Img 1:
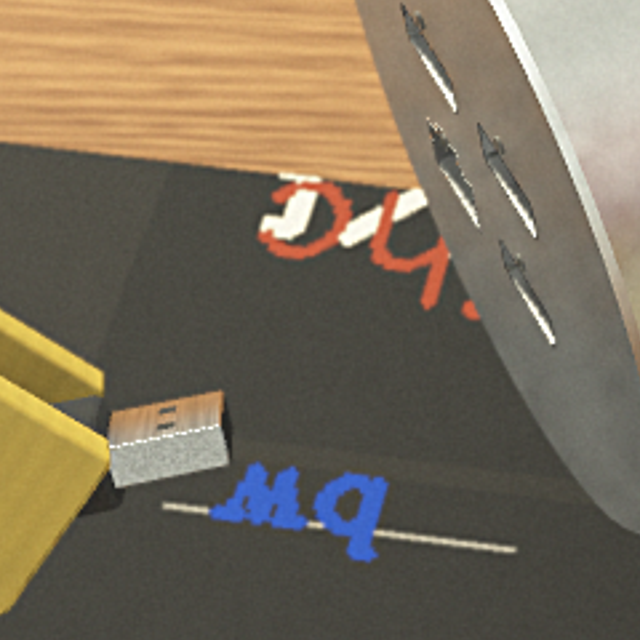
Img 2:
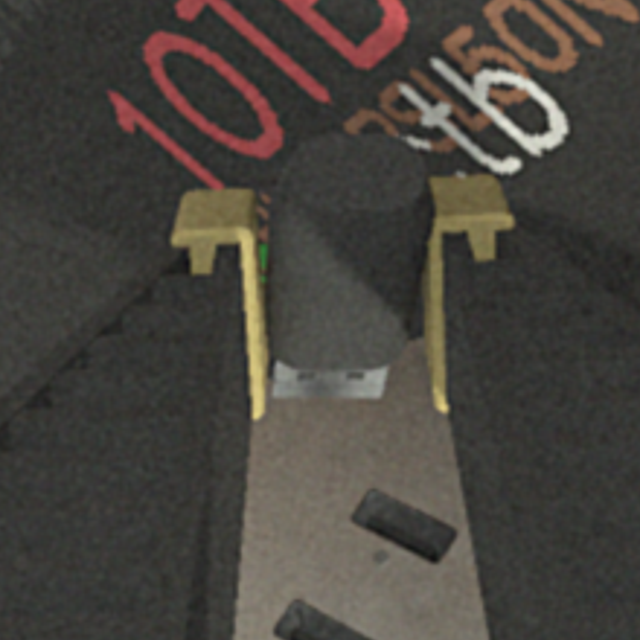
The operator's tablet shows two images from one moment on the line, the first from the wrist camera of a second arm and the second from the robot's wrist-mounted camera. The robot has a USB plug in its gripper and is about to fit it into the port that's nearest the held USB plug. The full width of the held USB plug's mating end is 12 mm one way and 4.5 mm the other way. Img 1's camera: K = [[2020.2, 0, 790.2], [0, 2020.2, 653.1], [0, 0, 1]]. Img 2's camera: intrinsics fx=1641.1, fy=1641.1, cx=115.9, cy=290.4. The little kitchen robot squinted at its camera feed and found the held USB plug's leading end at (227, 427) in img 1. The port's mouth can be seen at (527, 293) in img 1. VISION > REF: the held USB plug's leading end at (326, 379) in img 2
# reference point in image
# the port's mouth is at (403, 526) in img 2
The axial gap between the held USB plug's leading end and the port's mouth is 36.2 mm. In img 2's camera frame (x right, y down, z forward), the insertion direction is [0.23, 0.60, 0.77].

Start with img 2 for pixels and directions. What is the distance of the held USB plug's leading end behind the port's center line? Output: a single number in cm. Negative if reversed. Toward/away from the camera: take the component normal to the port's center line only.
-0.03
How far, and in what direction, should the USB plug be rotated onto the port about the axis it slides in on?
35 degrees clockwise
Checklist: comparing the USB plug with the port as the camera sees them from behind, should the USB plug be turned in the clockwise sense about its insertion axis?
Yes
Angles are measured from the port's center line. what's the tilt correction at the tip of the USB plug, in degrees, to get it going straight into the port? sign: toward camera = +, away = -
+10°
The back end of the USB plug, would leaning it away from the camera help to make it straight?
Yes
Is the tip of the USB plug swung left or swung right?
It's swung left.
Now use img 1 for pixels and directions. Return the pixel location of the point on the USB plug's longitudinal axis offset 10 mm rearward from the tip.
(131, 446)
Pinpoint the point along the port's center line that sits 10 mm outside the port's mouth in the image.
(445, 328)
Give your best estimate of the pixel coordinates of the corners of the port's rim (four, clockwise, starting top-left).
(500, 239), (549, 318), (554, 347), (506, 269)
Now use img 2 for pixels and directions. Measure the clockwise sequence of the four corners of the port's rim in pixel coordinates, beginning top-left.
(372, 489), (457, 532), (436, 564), (350, 520)
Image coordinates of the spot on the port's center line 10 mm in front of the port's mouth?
(396, 486)
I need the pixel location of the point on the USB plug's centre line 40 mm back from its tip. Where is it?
(355, 187)
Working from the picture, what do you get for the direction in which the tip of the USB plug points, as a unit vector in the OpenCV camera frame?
[0.05, 0.48, 0.88]
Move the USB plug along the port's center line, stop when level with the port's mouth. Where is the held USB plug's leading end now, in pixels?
(363, 536)
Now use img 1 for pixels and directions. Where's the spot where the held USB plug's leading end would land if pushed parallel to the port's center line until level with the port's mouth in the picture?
(538, 294)
